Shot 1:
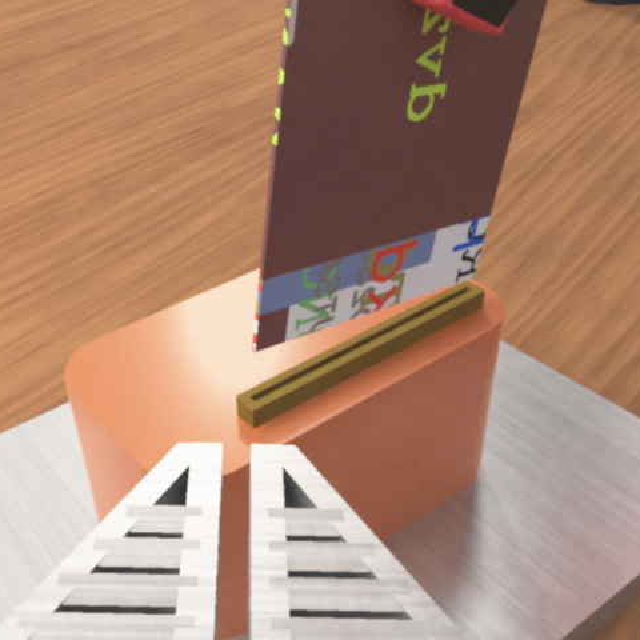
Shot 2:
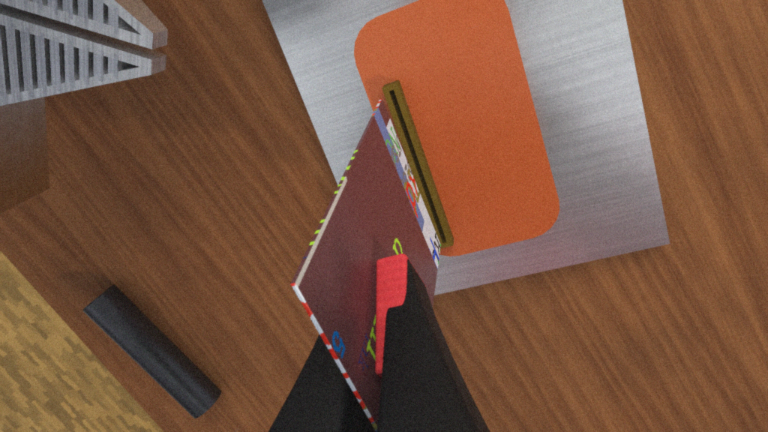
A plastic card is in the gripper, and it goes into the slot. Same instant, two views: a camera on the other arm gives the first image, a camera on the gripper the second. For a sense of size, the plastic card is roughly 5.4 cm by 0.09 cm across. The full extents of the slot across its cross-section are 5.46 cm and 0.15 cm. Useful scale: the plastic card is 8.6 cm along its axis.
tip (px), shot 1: [372, 311]
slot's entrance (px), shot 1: [369, 339]
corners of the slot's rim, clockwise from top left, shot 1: [253, 395], [464, 287], [469, 290], [258, 399]
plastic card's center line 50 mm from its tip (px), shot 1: [428, 20]
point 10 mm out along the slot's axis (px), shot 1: [371, 294]
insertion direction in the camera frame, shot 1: [0.06, 0.79, 0.61]
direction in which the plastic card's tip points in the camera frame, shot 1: [-0.08, 0.82, 0.57]
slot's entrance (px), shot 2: [419, 170]
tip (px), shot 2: [412, 177]
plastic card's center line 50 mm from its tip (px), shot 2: [387, 275]
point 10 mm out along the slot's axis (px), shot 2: [415, 180]
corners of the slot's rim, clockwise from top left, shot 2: [389, 93], [394, 92], [446, 240], [441, 241]
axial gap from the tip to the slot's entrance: 7.2 mm
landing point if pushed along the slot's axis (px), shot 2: [415, 169]
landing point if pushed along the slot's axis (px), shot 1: [371, 343]
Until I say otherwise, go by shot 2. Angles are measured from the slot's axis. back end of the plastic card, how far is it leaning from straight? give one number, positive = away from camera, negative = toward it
+8°
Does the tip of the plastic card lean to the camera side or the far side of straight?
It leans to the camera side, by 8°.
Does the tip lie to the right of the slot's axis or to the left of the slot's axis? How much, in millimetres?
left, 1.4 mm
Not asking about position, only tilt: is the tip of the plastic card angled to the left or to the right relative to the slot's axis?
left
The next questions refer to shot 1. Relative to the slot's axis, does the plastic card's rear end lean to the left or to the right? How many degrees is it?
right, 7°
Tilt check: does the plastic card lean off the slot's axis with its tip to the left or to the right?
left
